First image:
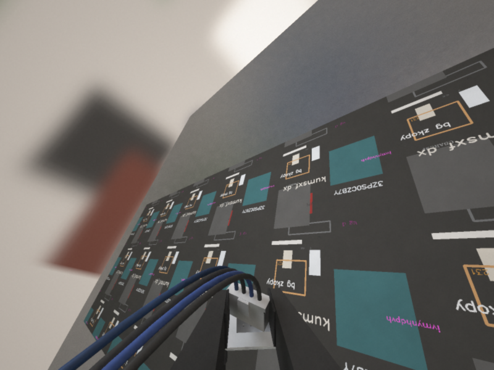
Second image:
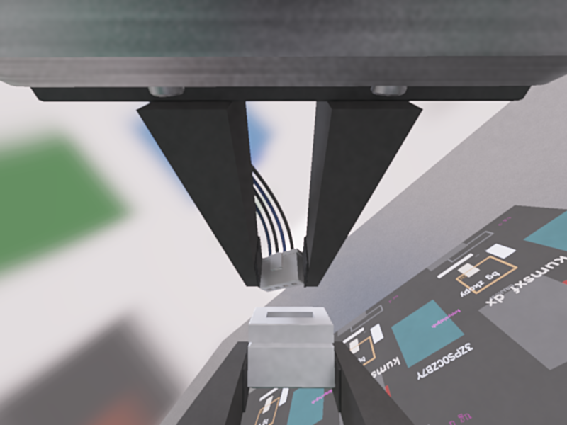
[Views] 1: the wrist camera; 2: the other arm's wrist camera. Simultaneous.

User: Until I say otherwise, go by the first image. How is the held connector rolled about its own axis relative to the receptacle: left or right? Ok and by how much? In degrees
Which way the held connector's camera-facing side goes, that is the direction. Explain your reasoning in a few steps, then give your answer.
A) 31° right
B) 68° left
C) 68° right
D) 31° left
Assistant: Across its leading end, its midline runs from (232, 308) to (266, 326)
Matched to the receptacle, that would run from (228, 318) to (268, 316)
So it's rolled about 31° left
Answer: D
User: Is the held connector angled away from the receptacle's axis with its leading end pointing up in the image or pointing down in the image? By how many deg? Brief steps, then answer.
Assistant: Leading end at (248, 317)
10 mm back along its center line: (248, 301)
If it were straight, that would be at (249, 313)
The difference has a component of 12.8 px up in the image
At about 2.47 px/mm, that's 12.8 / 2.47 = 5.2 mm
Its tail end leans asin(5.2 / 10) = 31° that way, so its leading end points down in the image
Answer: down, 31°
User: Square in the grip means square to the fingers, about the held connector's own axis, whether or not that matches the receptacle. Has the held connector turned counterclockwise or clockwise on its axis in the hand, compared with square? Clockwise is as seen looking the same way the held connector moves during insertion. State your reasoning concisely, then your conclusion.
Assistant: Across its leading end, its midline runs from (232, 308) to (266, 326)
Square in the fingers, that would run from (228, 318) to (268, 315)
So it's rolled about 31° clockwise
Answer: clockwise
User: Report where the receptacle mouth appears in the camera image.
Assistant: (255, 323)
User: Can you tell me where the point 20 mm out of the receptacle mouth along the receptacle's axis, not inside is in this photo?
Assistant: (257, 317)
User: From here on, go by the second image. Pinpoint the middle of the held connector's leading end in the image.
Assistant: (281, 286)
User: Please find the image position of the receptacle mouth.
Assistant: (290, 314)
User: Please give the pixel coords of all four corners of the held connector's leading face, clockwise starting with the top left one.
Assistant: (258, 288), (298, 280), (305, 284), (267, 292)
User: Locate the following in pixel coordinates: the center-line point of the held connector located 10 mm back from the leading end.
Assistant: (281, 265)
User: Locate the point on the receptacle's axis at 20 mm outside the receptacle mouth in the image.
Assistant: (290, 266)
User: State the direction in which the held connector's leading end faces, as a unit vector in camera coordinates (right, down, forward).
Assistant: [0.02, 0.80, -0.60]
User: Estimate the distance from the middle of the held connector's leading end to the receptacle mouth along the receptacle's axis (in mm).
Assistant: 11.1 mm
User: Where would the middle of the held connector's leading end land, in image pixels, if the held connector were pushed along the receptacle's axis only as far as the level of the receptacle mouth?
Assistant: (281, 313)
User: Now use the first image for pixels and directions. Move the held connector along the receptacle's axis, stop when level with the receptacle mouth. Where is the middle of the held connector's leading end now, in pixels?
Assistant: (248, 320)
